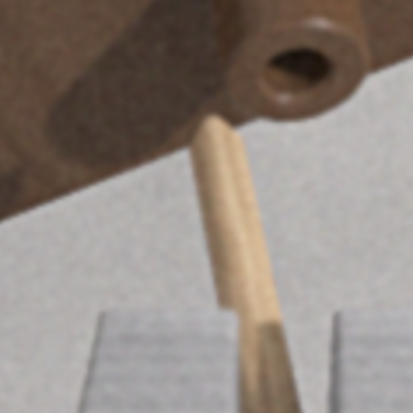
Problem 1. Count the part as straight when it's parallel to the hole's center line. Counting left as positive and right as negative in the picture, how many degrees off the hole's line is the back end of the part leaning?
-3°
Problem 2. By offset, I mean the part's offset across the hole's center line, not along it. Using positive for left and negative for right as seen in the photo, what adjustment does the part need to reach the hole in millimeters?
-7.0 mm
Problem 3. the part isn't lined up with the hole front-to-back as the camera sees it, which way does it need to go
forward, toward the camera
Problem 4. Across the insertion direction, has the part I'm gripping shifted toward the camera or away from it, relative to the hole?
It has shifted away from the camera.
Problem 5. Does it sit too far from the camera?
Yes.
